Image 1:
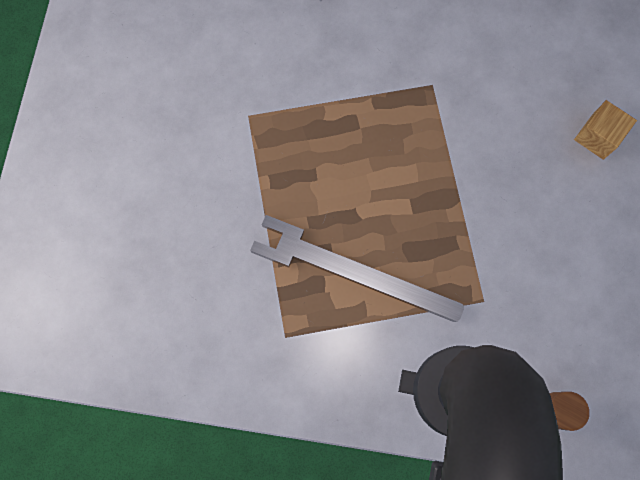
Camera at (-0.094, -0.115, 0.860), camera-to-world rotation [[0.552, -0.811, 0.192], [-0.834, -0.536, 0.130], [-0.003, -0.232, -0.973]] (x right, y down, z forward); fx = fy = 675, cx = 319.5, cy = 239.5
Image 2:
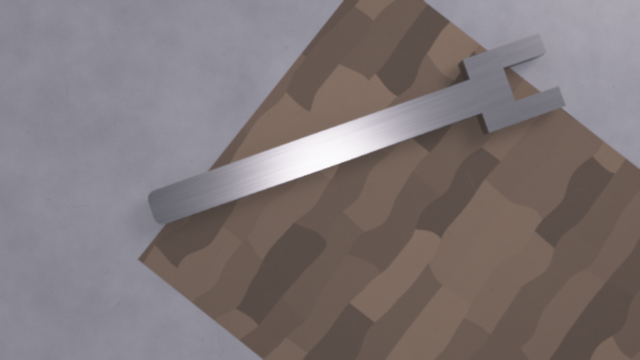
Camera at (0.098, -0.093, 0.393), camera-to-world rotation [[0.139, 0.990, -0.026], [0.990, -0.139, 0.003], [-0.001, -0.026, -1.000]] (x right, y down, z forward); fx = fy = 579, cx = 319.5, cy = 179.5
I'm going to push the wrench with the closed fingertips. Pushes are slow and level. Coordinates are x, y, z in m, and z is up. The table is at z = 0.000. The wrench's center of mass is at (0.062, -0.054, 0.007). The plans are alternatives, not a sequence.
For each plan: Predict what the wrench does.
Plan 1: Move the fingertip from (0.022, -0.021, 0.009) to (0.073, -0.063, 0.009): It slides along with almost no turn.
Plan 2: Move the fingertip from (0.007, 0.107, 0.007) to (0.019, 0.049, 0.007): It slides along with almost no turn.
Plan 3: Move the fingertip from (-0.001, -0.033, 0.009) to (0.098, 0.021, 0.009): It slides, and turns clockwise by about 25° (seen from above).
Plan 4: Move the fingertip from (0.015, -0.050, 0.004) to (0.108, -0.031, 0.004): It slides, and turns clockwise by about 25° (seen from above).
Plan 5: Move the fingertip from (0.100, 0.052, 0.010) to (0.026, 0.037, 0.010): It slides, and turns counterclockwise by about 15° (seen from above).
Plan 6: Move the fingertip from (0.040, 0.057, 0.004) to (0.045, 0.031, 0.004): It slides along with almost no turn.
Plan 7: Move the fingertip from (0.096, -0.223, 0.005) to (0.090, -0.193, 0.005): It slides along with almost no turn.
